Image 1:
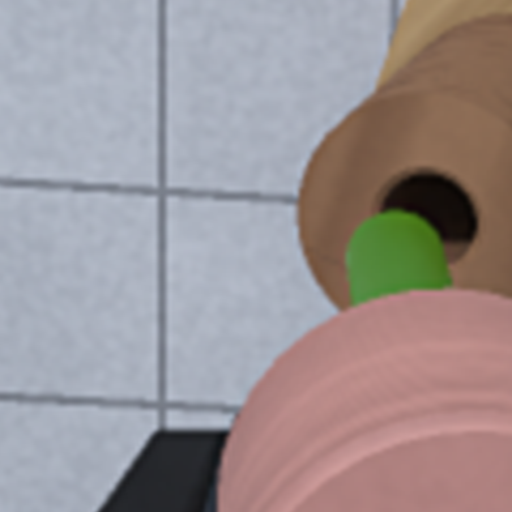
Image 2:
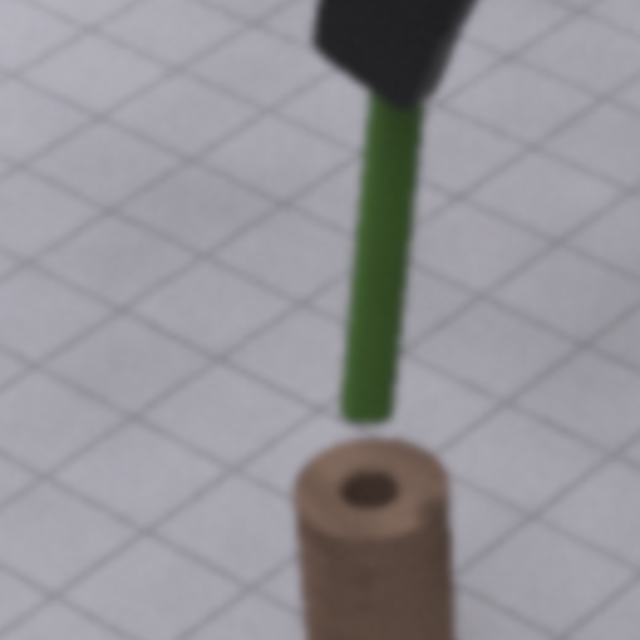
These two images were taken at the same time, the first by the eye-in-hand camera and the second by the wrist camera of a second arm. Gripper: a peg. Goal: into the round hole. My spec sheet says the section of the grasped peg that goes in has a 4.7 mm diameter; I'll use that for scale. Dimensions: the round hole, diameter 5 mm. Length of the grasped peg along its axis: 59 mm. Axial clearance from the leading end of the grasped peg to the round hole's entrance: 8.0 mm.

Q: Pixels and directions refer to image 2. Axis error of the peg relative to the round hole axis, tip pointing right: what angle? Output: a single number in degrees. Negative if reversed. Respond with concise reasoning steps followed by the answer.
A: Tip at [366, 414]
20 mm back along its center line: [387, 193]
If it were straight, that would be at [353, 219]
The difference has a component of 36.2 px right
At about 12.65 px/mm, that's 36.2 / 12.65 = 2.9 mm
Its rear end leans asin(2.9 / 20) = 8° that way, so its tip points left
Final answer: -8

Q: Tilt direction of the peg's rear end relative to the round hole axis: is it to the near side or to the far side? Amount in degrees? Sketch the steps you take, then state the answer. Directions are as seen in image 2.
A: If it were straight, the peg would be seen about 50° from end-on
It's seen about 62° from end-on
Its rear end leans 62 - 50 = 12° to the far side, so its tip points to the near side
Final answer: 12° to the far side

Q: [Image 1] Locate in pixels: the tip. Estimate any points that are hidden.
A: [395, 257]

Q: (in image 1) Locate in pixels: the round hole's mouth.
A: [427, 222]

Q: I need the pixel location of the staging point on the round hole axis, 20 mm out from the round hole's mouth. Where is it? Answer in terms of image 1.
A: [343, 316]

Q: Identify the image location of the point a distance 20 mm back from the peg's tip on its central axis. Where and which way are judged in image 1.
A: [415, 360]

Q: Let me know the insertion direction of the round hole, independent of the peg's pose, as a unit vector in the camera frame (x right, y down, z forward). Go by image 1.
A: [0.00, -0.29, 0.96]

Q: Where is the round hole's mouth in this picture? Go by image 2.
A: [370, 487]

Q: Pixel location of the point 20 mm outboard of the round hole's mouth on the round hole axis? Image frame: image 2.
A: [358, 299]

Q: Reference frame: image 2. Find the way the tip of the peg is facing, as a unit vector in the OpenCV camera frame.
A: [-0.03, 0.81, 0.58]

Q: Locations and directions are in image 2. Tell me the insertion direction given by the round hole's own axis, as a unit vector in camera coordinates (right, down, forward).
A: [0.12, 0.69, 0.72]

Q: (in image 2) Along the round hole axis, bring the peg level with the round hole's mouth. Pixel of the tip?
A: [370, 487]

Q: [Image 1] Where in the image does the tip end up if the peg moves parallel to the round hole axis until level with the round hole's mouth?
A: [426, 222]

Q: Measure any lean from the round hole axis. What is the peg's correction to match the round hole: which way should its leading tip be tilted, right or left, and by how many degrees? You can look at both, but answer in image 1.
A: Right, 14 degrees

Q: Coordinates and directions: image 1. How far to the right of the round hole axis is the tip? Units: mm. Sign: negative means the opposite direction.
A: 0.0
